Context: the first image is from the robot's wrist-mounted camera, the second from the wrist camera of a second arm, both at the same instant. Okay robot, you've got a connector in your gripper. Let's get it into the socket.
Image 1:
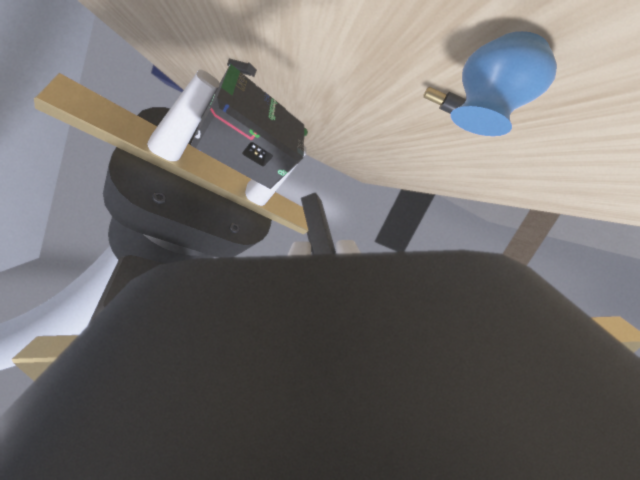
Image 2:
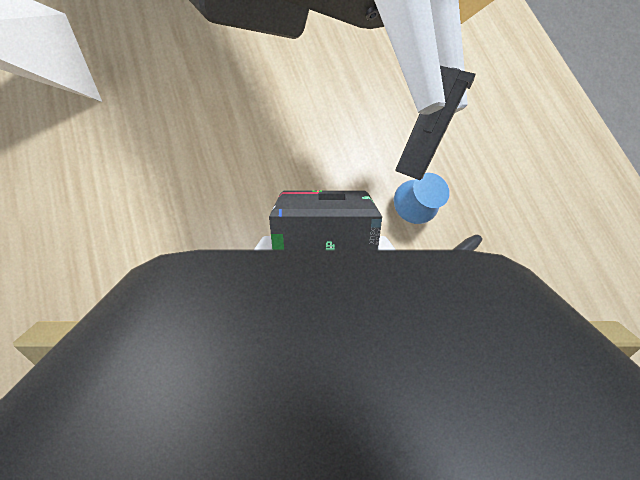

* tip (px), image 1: (311, 199)
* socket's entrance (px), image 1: (257, 154)
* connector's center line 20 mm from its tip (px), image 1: (323, 245)
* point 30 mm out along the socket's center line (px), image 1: (245, 224)
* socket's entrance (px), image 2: (332, 196)
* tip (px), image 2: (408, 175)
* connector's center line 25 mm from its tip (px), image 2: (449, 87)
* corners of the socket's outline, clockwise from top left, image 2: (318, 193), (344, 193), (346, 200), (318, 200)
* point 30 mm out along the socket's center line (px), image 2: (334, 90)
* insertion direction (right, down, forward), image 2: [0.00, 0.89, 0.46]
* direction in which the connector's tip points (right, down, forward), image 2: [-0.29, 0.85, 0.44]
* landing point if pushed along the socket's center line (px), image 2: (405, 195)
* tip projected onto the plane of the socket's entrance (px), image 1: (311, 186)

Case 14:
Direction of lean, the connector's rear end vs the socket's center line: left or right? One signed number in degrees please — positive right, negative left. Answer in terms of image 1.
14

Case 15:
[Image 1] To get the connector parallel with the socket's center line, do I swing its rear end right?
no

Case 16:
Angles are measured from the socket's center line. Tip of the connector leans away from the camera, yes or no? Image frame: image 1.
No

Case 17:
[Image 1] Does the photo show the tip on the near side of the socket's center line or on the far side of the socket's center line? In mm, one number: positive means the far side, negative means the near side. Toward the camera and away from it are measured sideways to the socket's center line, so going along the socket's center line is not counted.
12.4

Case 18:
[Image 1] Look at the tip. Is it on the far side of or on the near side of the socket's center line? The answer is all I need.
far side

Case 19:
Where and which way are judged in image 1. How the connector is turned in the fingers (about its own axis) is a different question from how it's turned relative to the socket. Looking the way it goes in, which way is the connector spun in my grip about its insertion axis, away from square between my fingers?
Counterclockwise

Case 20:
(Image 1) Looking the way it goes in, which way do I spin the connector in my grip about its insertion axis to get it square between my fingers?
Clockwise

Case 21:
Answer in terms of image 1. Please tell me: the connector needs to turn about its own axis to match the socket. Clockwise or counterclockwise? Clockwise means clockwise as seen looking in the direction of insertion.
counterclockwise

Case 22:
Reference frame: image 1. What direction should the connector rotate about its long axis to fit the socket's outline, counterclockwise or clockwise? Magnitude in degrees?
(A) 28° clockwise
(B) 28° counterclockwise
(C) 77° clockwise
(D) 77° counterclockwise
B
